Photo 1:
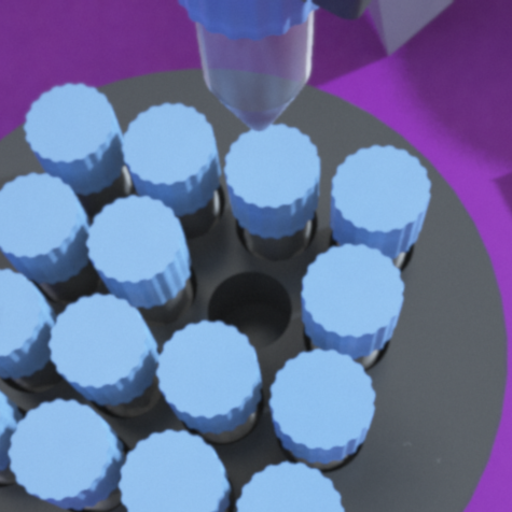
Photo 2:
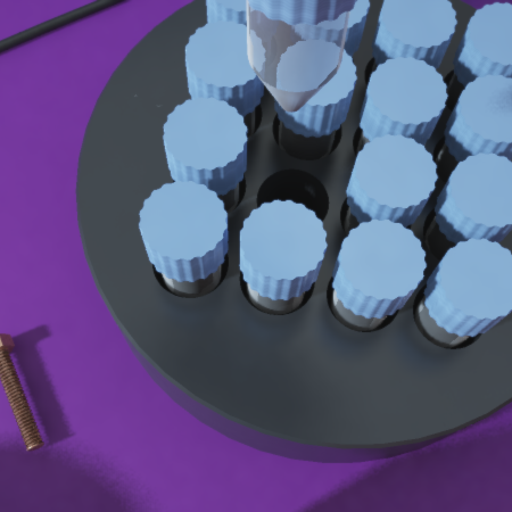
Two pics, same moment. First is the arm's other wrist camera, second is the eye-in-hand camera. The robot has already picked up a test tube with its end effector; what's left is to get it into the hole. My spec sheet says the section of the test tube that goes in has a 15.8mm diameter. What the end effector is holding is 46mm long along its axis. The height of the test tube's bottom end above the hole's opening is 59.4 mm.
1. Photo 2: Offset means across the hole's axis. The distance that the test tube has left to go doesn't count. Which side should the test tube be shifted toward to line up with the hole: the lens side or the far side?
the far side
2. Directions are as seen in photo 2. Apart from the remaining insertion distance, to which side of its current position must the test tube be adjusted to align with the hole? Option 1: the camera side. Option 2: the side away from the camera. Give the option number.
2
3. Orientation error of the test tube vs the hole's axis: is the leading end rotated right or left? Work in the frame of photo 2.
Right
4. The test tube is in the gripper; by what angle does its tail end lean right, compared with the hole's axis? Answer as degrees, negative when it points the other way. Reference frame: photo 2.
-2
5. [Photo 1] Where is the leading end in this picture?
(259, 120)
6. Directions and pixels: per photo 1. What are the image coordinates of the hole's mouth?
(249, 310)
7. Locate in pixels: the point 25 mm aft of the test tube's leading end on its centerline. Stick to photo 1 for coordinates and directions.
(253, 11)
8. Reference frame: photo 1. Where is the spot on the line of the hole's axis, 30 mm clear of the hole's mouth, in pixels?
(238, 253)
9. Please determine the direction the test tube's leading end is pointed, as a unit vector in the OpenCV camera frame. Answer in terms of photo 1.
[0.07, 0.26, 0.96]
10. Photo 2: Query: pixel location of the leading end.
(291, 103)
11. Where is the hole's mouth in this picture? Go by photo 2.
(293, 201)
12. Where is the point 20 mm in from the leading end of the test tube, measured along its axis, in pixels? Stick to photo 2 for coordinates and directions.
(296, 27)
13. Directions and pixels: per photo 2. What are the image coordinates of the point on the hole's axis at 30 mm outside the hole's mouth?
(302, 141)
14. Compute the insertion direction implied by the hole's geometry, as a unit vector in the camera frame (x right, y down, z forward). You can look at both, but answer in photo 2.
[-0.08, 0.31, 0.95]
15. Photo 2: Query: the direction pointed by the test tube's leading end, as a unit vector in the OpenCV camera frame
[-0.05, 0.32, 0.94]
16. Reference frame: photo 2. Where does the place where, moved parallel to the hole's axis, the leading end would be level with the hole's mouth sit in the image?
(275, 235)
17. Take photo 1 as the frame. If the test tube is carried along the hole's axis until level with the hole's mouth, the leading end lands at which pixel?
(274, 271)
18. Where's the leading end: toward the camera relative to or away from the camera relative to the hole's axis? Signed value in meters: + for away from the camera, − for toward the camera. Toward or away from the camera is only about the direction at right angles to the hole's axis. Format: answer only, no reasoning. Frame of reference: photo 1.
0.0087
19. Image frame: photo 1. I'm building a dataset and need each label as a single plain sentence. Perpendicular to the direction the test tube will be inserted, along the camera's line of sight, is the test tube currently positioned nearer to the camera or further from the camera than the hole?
It is positioned further from the camera.
